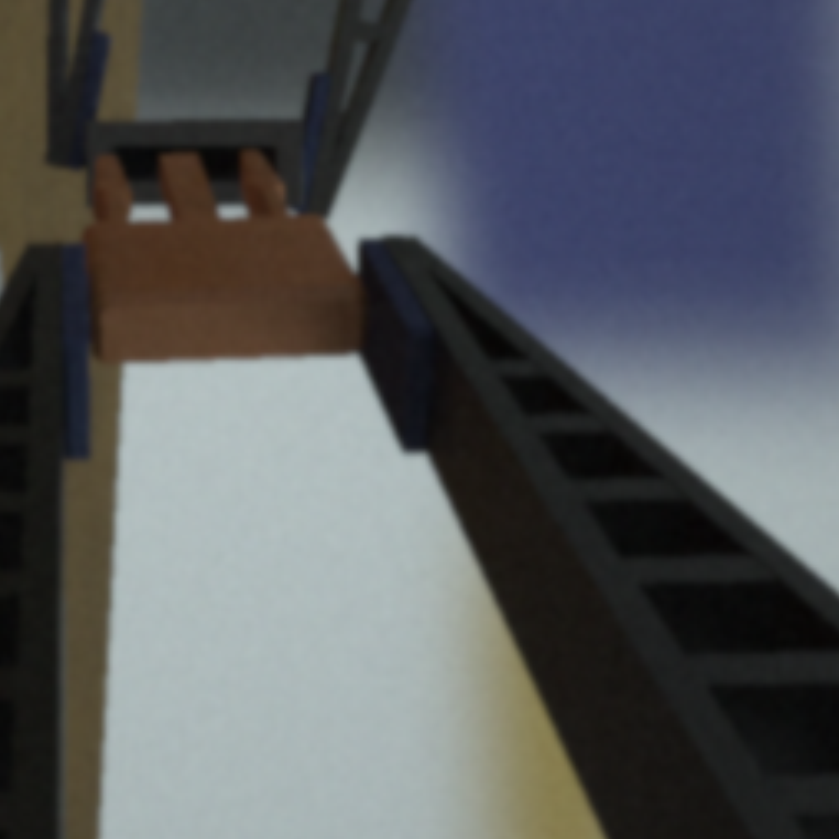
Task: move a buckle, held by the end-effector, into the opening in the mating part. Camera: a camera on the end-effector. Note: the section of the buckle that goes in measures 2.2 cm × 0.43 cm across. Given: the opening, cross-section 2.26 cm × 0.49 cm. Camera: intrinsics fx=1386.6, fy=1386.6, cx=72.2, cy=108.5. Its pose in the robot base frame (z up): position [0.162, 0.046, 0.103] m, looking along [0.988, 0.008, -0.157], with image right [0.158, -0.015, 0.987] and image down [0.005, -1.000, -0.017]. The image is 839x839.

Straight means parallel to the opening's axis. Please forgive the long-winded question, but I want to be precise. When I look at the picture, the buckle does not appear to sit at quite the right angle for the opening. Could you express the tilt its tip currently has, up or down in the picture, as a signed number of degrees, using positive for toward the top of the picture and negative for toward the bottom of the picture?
+18°
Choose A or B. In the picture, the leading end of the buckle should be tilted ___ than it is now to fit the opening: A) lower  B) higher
A
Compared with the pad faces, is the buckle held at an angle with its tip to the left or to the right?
Left
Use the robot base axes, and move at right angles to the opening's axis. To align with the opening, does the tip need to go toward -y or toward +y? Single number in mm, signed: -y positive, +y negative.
-0.1
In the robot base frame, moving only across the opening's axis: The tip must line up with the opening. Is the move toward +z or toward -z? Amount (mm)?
+z, 2.1 mm
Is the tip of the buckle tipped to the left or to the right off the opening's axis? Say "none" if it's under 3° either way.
Left
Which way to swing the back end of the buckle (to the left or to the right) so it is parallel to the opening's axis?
Left
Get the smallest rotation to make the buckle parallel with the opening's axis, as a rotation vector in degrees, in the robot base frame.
[-1, -6, -18]
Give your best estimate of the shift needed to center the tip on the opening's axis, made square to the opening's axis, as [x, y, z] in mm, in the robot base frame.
[0.2, 0.1, 2.1]
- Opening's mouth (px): [193, 163]
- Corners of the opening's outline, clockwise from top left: [110, 146], [277, 144], [277, 181], [110, 181]
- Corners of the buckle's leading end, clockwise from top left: [96, 155], [258, 150], [258, 183], [97, 188]
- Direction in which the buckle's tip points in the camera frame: [-0.04, -0.30, 0.95]
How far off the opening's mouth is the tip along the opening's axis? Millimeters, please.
Can't tell exactly when looking along the axis: about 13 to 33 mm. A side view would help.
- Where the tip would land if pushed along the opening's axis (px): [178, 164]
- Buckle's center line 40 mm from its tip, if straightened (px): [177, 185]
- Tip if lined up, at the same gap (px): [194, 168]
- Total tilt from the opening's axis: 19°
